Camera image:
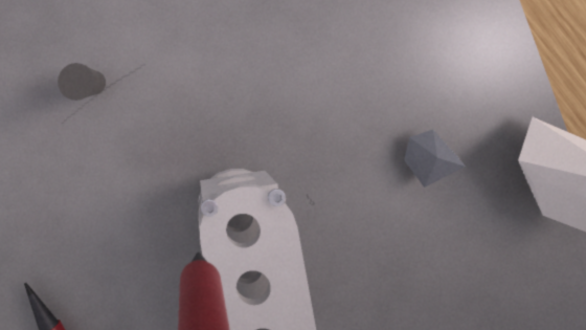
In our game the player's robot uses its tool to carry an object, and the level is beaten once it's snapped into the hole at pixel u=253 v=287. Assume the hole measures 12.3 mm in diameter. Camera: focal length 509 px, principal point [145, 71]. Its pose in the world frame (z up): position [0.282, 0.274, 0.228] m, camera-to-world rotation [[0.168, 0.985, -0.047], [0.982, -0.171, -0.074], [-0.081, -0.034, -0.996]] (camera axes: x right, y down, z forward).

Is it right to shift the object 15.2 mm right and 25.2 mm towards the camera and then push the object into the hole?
No. That move goes the wrong way. Move the object 15.2 mm right and 25.2 mm away from the camera. Then guide it straight in.
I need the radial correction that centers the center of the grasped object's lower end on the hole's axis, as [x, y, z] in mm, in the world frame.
[24.4, 16.4, 0.0]
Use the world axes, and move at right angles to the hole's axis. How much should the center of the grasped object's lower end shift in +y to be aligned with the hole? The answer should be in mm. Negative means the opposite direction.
16.4
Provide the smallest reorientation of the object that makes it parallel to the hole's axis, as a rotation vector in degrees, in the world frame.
[0, 0, 0]
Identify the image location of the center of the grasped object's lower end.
[198, 253]
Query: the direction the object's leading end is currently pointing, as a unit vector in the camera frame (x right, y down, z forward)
[0.08, 0.03, 1.00]
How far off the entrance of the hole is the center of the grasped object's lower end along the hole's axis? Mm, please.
30.3 mm
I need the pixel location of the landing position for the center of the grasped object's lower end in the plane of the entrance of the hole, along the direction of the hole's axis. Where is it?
[196, 226]
